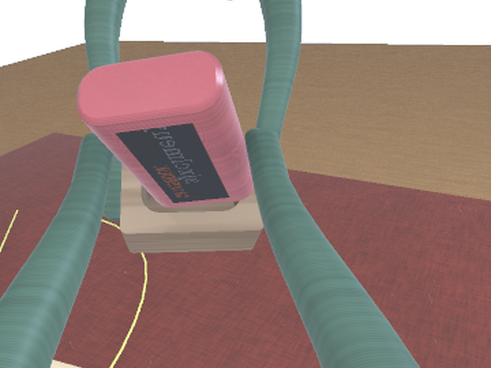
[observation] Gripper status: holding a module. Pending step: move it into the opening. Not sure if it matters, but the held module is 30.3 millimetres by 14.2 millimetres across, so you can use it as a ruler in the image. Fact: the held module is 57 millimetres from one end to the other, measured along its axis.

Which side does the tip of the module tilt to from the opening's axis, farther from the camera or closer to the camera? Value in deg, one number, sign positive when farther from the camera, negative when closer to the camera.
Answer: 1

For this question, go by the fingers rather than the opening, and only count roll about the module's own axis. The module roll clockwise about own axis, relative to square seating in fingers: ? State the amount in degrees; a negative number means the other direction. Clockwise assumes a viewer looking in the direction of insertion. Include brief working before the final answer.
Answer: Across its tip, its midline runs from (158, 187) to (251, 177)
Square in the fingers, that would run from (158, 187) to (251, 177)
So it's rolled about 0°
=> 0

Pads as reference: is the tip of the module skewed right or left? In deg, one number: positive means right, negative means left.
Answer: 13

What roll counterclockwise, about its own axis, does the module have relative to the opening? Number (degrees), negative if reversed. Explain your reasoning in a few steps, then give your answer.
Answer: Across its tip, its midline runs from (158, 187) to (251, 177)
Matched to the opening, that would run from (158, 187) to (251, 177)
So it's rolled about 0°
=> 0

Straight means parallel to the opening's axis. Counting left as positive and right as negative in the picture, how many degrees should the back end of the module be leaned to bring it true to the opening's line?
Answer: -13°

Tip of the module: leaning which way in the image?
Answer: Right
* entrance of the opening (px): (191, 189)
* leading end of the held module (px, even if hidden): (204, 182)
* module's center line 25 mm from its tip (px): (184, 149)
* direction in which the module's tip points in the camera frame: [0.23, 0.40, 0.88]
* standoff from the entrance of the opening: 8.0 mm
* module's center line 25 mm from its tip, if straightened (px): (207, 147)
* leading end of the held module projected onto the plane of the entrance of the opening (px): (203, 191)
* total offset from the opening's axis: 3.8 mm
